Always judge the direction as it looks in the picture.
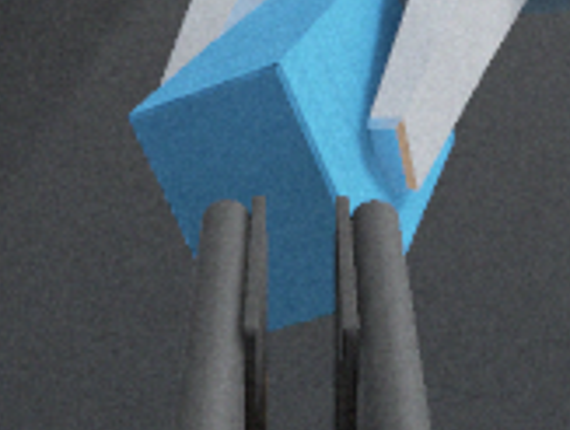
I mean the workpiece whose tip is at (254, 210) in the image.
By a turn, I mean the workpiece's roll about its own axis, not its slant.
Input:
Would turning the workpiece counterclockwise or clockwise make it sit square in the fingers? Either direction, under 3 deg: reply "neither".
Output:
clockwise
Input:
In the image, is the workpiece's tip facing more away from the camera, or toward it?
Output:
toward
